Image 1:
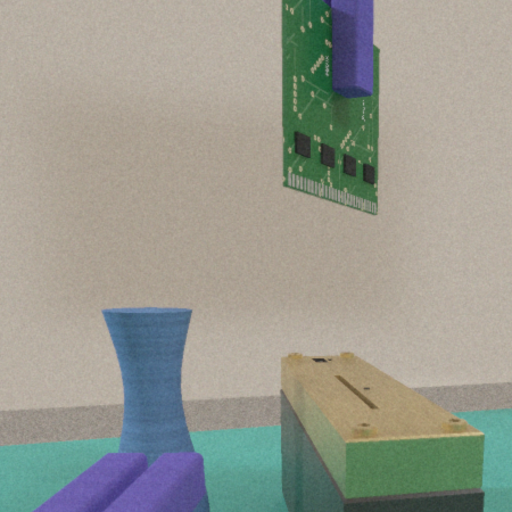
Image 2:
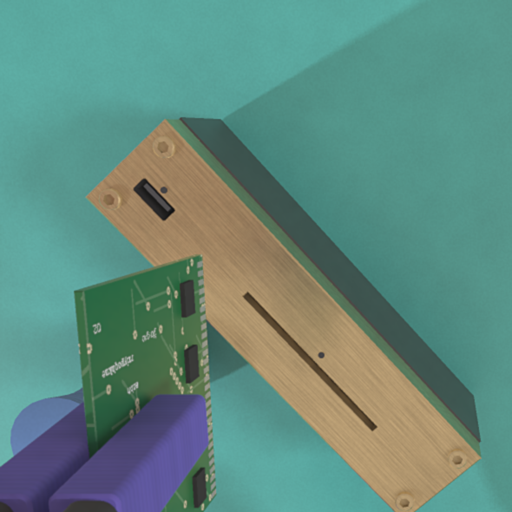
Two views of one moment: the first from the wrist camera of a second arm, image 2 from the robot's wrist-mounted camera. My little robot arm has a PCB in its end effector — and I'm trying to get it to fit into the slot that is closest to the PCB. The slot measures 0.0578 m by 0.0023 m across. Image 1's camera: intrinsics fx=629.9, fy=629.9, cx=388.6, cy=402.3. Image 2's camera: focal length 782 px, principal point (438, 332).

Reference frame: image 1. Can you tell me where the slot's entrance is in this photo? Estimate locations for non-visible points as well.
(354, 389)
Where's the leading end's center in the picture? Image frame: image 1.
(336, 202)
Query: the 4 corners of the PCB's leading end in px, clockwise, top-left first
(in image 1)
(284, 187), (289, 186), (376, 214), (372, 215)
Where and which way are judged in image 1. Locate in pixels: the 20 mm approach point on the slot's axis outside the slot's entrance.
(354, 326)
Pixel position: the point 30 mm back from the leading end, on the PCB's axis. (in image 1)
(336, 105)
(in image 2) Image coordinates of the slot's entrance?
(311, 363)
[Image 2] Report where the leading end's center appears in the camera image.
(206, 378)
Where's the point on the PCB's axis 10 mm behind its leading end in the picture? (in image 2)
(192, 389)
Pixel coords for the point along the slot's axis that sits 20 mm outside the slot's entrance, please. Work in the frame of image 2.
(301, 384)
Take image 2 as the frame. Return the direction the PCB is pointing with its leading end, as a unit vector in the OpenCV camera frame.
[0.02, -0.20, 0.98]
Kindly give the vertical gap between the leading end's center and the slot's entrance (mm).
58.4 mm
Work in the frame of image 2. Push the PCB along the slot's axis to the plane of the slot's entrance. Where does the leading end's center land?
(260, 318)
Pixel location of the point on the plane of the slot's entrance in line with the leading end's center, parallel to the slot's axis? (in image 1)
(336, 378)
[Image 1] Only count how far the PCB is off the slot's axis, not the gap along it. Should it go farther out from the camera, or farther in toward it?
Farther in toward the camera, 19.8 mm.
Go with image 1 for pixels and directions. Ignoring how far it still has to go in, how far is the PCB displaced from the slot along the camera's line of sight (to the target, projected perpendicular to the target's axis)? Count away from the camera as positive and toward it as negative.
+19.8 mm
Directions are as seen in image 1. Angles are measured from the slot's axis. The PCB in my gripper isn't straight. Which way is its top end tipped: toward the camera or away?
Away from the camera.
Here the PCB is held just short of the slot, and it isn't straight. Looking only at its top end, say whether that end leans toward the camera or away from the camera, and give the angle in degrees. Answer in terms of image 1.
Away from the camera, 4°
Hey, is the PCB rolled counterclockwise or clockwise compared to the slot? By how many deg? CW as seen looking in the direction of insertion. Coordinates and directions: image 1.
Clockwise, 41°
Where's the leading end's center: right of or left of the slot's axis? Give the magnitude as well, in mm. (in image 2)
Left, 14.9 mm
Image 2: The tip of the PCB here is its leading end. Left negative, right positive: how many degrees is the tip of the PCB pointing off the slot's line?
2°
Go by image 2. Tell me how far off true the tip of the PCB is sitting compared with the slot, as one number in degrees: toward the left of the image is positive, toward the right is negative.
-2°
